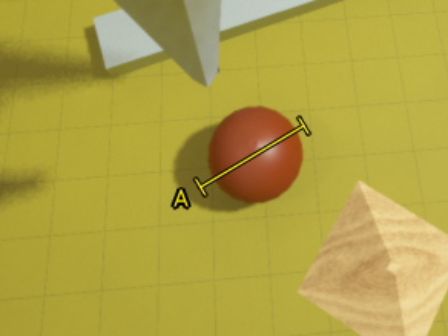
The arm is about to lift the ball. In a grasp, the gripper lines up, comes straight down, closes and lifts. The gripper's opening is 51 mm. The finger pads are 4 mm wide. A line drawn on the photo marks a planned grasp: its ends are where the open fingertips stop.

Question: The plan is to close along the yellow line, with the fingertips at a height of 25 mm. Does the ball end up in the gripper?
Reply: Yes
